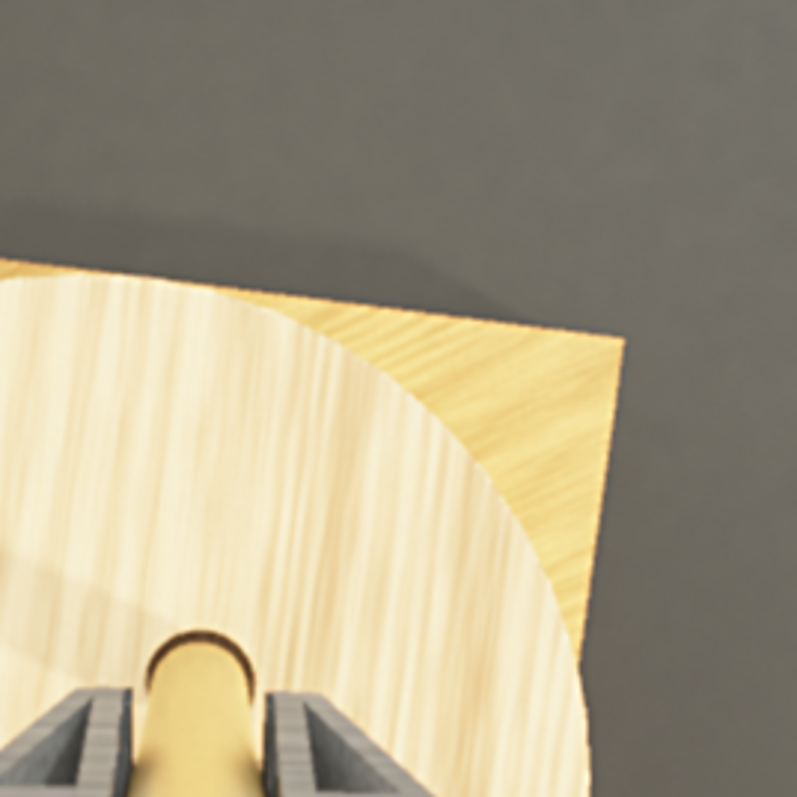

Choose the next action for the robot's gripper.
It's lined up and straight, so push it straight in.
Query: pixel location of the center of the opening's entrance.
(199,685)
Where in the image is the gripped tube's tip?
(198,690)
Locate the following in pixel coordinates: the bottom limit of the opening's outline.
(199,741)
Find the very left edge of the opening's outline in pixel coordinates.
(143,685)
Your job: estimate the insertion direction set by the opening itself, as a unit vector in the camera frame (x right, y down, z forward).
[0.00, -0.08, 1.00]
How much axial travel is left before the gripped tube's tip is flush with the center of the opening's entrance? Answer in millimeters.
Hard to tell from nearly end-on: probably 0 to 14 mm. A look from the side would settle it.
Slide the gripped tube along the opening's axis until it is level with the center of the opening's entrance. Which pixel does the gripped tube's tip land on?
(199,683)
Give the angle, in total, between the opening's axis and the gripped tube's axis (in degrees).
0
